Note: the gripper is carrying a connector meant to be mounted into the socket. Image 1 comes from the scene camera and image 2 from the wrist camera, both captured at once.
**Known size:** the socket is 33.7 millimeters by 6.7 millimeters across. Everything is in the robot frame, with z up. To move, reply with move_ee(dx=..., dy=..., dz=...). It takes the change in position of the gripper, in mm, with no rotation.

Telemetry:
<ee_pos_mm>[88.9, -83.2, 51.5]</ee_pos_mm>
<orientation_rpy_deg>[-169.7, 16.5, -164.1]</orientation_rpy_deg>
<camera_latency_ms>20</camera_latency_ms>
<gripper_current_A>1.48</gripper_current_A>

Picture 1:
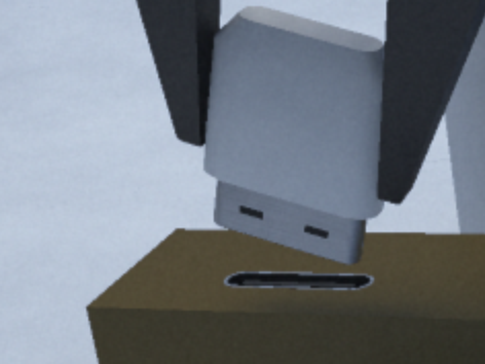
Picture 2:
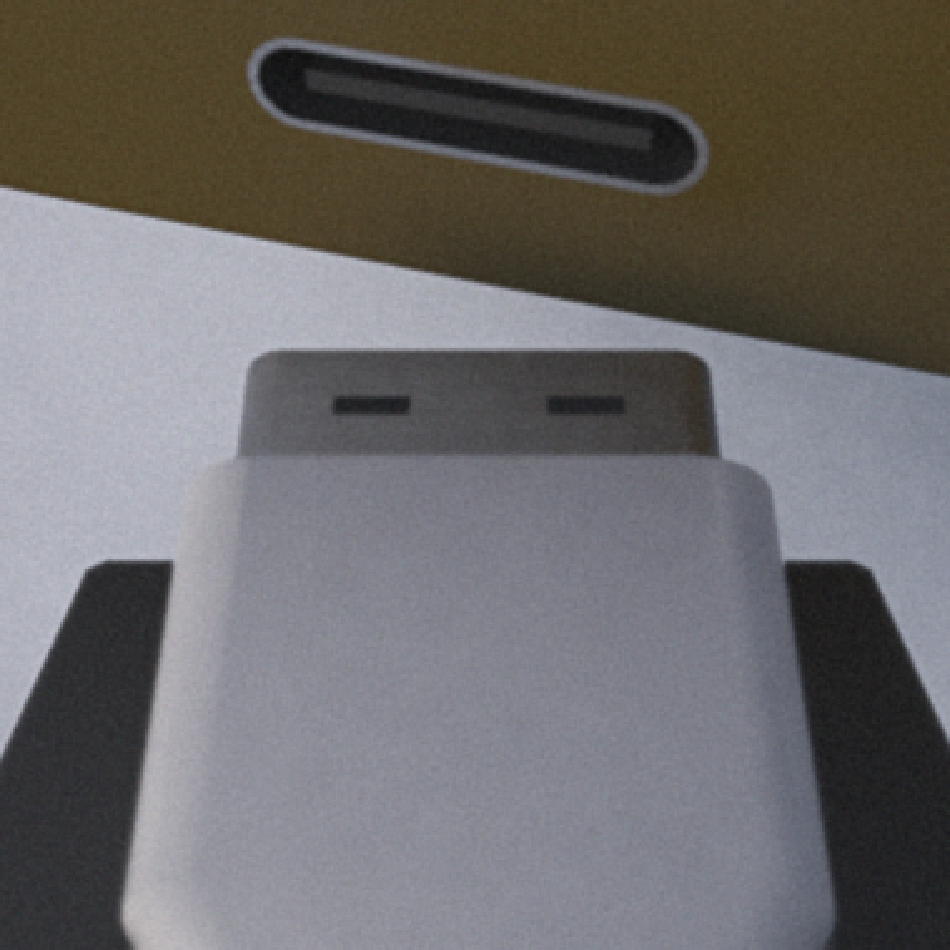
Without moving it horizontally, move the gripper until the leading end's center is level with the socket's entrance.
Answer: move_ee(dx=0.0, dy=0.0, dz=-14.8)

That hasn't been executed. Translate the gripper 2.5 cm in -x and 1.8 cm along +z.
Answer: move_ee(dx=-25.0, dy=0.0, dz=18.0)
